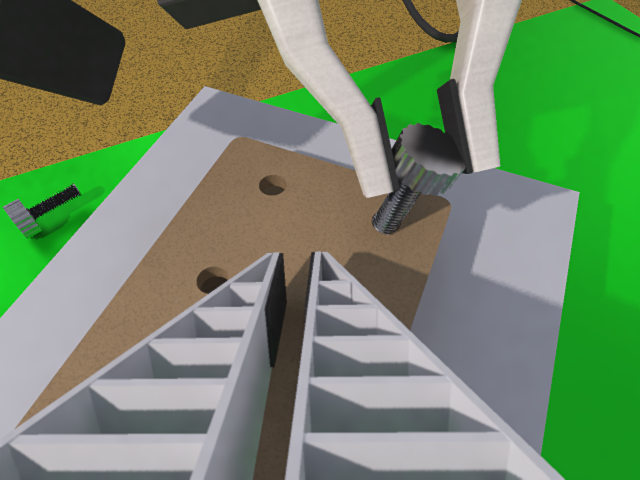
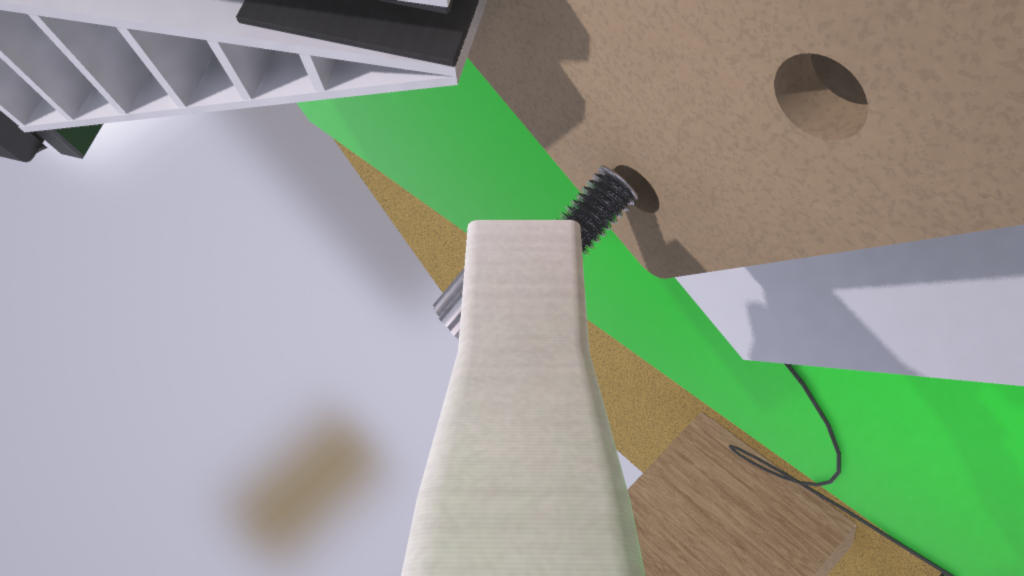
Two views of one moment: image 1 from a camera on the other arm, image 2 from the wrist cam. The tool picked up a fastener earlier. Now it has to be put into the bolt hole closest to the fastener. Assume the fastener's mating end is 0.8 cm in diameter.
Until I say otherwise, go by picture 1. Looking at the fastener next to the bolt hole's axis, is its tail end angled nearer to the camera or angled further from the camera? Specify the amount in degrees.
further, 6°
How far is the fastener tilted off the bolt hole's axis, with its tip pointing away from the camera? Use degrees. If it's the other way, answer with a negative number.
-6
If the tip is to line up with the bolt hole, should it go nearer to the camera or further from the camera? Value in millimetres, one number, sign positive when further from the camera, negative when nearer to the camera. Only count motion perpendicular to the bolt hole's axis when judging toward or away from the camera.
2.5
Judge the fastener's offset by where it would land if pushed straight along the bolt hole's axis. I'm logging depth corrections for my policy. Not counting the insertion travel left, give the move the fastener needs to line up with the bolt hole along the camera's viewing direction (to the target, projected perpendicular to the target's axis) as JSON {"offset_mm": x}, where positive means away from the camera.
{"offset_mm": 2.5}
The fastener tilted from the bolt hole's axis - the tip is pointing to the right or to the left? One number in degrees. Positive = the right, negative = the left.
-16
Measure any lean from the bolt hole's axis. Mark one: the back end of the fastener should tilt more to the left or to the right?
left
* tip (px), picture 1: (383, 225)
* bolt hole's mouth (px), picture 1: (386, 221)
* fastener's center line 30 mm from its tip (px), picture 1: (428, 157)
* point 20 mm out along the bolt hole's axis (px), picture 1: (394, 178)
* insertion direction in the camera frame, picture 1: [0.00, 0.58, 0.82]
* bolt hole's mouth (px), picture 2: (636, 189)
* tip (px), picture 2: (620, 181)
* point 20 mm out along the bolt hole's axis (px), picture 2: (543, 274)
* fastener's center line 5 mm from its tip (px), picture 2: (598, 206)
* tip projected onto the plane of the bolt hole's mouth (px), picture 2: (625, 176)
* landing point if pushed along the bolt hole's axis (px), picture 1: (383, 227)
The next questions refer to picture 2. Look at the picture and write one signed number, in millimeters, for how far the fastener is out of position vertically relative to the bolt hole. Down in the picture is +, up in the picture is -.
-2.6 mm
